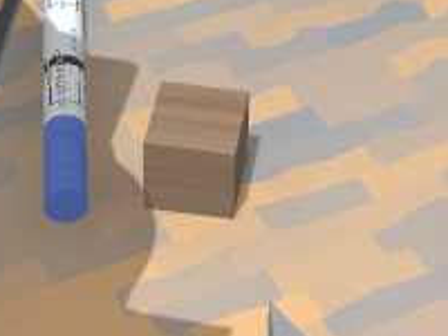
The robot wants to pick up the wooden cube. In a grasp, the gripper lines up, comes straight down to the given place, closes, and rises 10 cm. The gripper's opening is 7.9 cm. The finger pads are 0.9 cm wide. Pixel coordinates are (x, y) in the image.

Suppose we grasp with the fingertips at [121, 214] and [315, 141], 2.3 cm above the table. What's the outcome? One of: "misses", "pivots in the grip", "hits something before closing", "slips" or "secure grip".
slips
